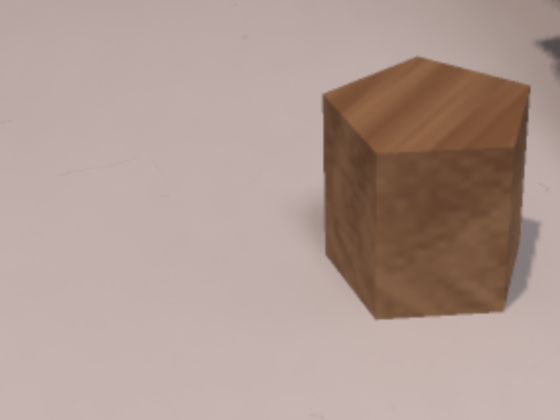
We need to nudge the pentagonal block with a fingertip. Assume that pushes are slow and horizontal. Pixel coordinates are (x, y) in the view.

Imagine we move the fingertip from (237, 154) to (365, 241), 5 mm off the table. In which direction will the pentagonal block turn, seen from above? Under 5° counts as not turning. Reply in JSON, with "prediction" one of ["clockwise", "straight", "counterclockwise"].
{"prediction": "counterclockwise"}
